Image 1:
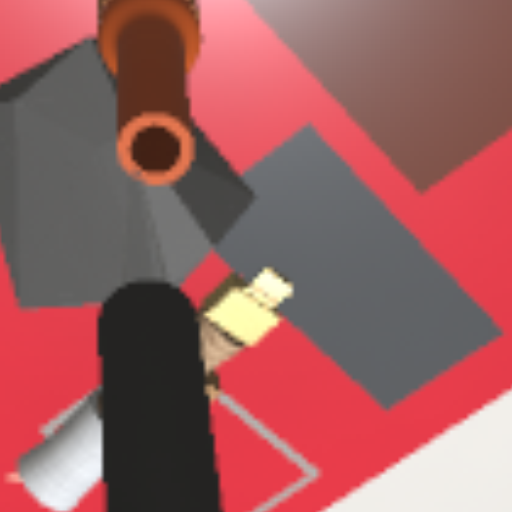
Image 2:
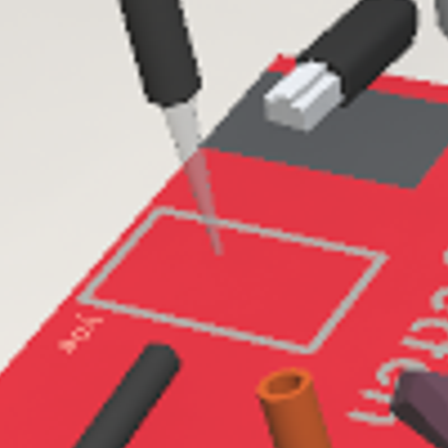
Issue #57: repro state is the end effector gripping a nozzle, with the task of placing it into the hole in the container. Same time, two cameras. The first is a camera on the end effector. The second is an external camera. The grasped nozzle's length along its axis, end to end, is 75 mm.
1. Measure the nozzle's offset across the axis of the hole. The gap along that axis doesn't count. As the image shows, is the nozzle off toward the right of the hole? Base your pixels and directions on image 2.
No
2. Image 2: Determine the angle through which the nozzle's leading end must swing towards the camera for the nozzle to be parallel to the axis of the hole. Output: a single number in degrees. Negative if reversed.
0
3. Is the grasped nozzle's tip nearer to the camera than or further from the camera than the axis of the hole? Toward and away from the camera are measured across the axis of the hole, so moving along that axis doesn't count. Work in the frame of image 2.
Further
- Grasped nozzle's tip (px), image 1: [135, 172]
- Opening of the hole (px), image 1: [155, 149]
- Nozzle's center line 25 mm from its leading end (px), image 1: [146, 297]
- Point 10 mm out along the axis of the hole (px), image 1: [157, 188]
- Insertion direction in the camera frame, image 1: [-0.10, -0.63, 0.77]
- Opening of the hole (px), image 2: [283, 384]
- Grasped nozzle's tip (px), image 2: [218, 254]
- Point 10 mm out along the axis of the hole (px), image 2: [267, 331]
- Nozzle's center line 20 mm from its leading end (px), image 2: [188, 143]
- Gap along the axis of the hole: 21.9 mm
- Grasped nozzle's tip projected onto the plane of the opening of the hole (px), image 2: [254, 370]
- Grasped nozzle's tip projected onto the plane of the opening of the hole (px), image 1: [133, 87]
